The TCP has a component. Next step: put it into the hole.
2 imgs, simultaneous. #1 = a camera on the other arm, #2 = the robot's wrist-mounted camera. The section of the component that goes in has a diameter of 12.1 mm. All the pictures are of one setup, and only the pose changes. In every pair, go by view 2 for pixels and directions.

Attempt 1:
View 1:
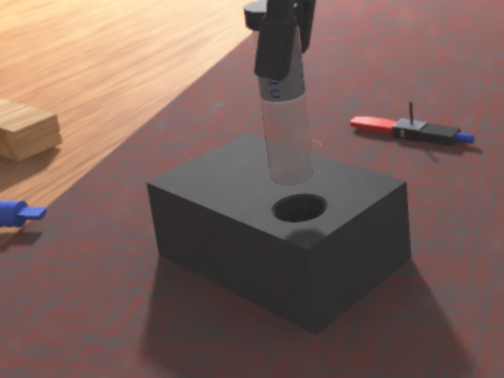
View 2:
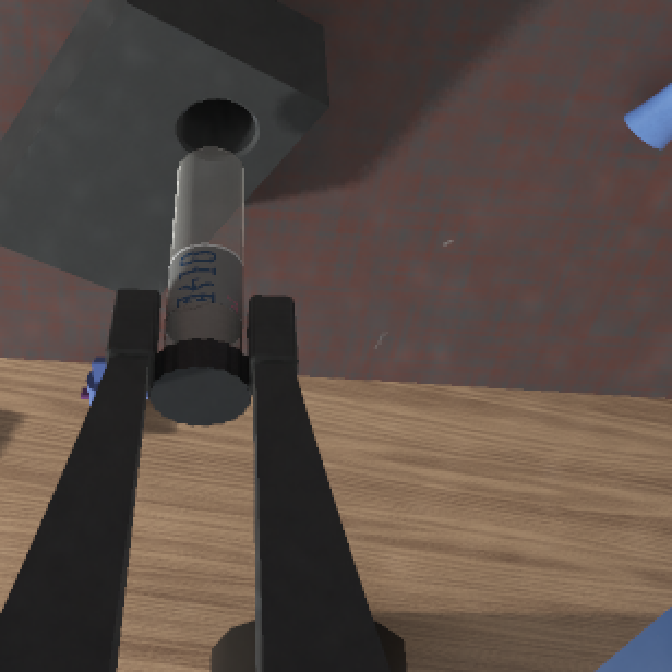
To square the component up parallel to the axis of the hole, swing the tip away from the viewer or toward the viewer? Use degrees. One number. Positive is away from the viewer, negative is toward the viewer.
0.0
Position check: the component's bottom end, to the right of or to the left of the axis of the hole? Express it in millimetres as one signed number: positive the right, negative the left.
-1
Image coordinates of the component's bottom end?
(211, 169)
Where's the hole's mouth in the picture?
(217, 130)
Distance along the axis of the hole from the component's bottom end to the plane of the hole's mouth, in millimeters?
9 mm

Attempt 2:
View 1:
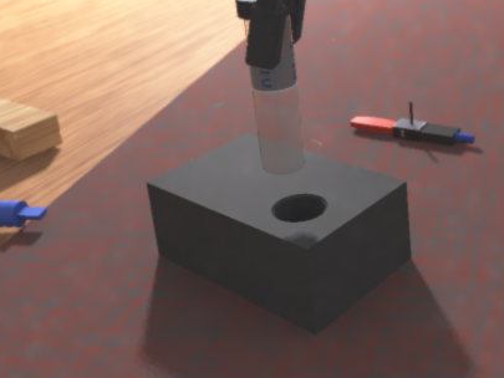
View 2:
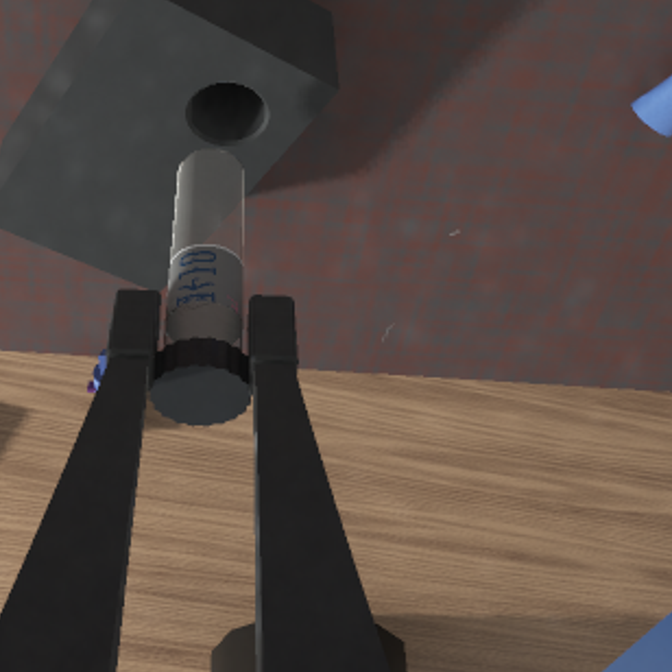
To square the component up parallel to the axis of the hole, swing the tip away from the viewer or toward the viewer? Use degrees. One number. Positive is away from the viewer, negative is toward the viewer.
0.0
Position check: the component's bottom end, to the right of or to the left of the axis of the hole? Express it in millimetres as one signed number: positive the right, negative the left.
-2
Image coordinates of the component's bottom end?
(211, 170)
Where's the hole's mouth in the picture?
(227, 114)
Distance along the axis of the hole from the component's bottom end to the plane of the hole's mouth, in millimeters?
11 mm

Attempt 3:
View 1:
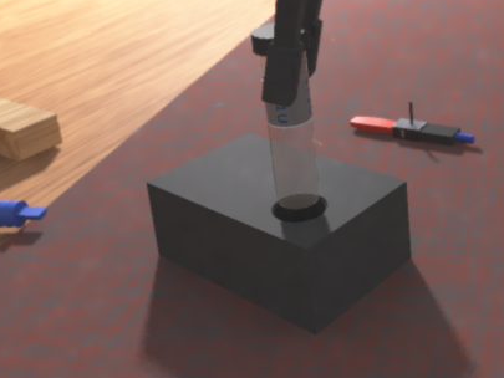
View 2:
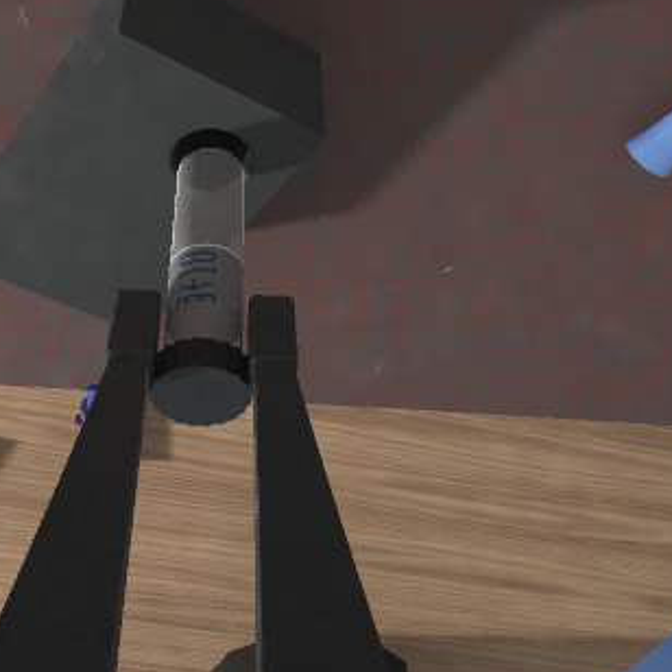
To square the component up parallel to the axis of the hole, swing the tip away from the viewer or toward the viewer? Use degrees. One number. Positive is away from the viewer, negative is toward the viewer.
0.0
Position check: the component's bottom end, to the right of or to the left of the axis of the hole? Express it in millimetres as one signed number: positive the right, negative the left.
0
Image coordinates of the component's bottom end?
(211, 170)
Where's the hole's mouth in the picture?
(212, 160)
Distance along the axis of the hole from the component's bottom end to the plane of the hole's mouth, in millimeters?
3 mm

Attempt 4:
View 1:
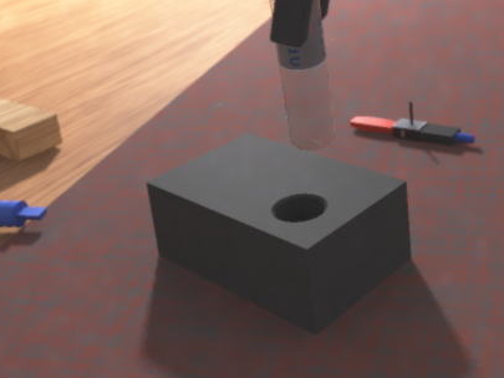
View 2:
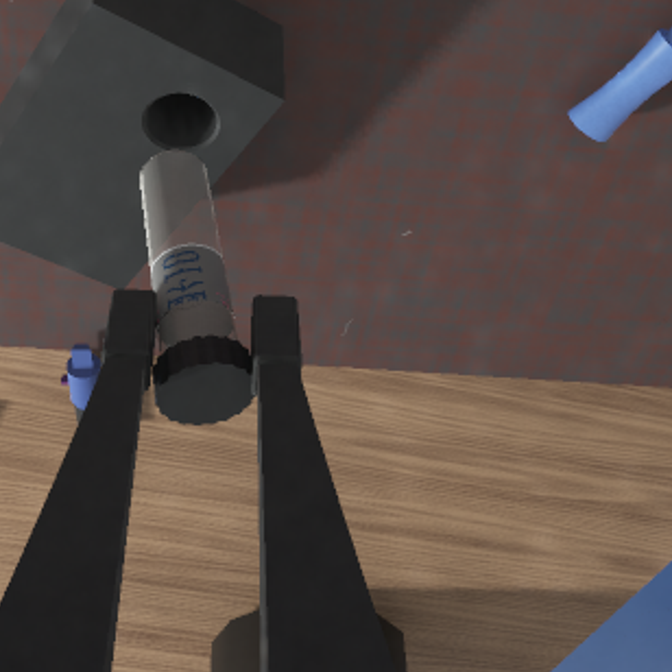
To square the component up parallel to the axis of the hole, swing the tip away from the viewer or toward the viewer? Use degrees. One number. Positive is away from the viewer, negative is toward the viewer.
-1.5
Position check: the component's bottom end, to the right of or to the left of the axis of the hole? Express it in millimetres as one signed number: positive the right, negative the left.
-1
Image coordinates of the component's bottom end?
(172, 172)
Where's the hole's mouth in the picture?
(180, 123)
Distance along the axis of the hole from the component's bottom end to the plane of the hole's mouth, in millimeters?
21 mm

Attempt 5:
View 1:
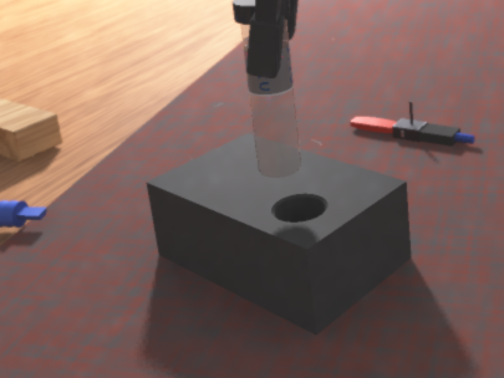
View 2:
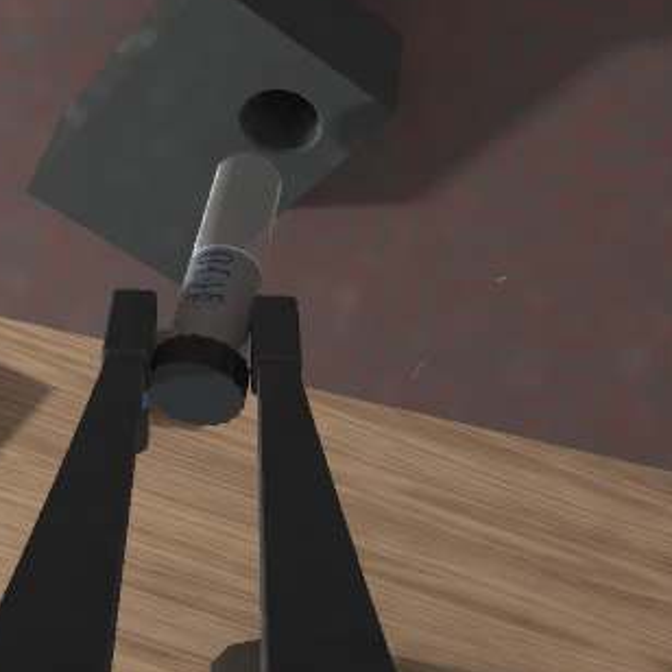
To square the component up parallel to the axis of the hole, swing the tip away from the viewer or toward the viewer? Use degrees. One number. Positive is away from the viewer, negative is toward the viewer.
0.0
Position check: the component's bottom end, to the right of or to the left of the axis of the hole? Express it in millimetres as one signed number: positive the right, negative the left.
-3
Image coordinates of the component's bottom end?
(250, 175)
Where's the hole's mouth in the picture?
(280, 122)
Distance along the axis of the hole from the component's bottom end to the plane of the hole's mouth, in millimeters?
10 mm
